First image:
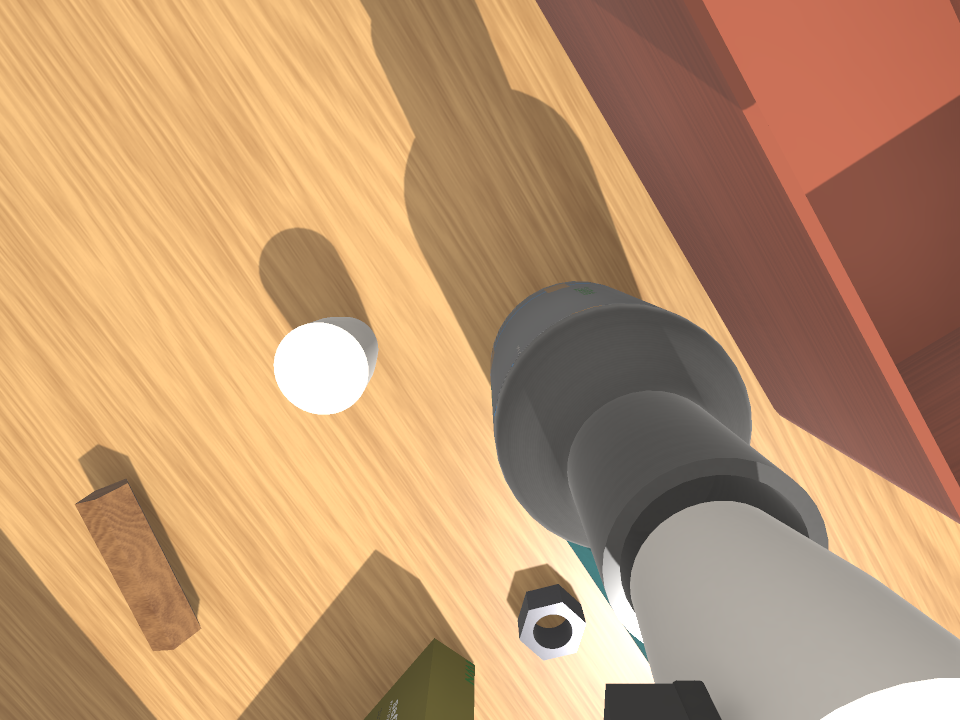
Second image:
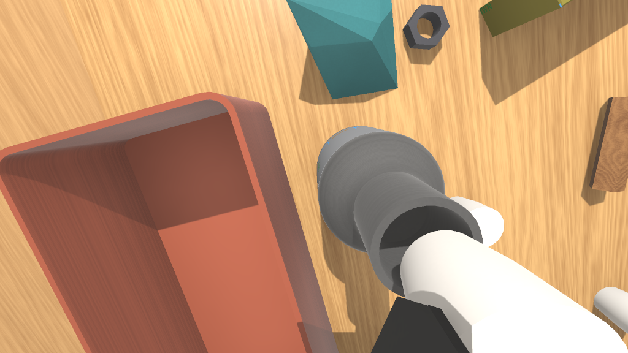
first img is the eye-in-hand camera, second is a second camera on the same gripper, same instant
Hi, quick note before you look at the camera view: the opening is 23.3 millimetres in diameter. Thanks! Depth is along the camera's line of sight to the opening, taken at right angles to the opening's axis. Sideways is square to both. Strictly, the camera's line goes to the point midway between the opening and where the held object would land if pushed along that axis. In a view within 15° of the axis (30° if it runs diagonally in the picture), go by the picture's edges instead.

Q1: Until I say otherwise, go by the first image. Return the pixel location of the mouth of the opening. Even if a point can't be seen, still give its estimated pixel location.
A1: (715, 563)
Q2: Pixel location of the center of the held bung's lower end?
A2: (713, 578)
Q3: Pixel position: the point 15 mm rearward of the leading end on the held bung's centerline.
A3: (789, 678)
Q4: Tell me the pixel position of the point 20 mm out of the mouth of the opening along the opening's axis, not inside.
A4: (804, 689)
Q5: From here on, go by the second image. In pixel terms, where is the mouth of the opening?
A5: (426, 250)
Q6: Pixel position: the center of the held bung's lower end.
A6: (442, 269)
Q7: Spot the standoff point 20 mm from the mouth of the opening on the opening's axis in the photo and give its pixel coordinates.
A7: (470, 304)
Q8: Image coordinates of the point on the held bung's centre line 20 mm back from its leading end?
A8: (492, 334)
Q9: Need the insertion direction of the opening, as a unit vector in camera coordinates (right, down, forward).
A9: [0.00, -0.22, 0.98]
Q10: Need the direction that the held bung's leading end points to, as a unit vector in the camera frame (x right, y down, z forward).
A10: [0.05, -0.20, 0.98]
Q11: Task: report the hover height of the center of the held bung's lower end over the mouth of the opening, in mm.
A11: 5.2 mm
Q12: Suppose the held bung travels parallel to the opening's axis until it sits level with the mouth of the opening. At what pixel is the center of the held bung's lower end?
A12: (433, 258)
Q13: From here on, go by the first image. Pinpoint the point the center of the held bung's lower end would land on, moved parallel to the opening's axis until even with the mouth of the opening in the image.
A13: (696, 554)
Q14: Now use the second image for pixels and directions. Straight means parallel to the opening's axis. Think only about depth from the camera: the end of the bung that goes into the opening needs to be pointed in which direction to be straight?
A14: Toward the camera
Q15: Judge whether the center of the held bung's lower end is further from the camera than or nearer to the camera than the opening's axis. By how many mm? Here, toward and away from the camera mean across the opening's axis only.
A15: Further, 2.7 mm
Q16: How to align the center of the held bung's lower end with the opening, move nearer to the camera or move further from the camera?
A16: Nearer
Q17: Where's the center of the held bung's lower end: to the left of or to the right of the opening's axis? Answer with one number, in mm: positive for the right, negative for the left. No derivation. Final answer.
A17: +0.1
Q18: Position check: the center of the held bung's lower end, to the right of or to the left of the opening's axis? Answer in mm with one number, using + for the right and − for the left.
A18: +0.1
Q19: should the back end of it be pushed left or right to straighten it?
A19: right
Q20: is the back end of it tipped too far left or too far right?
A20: left
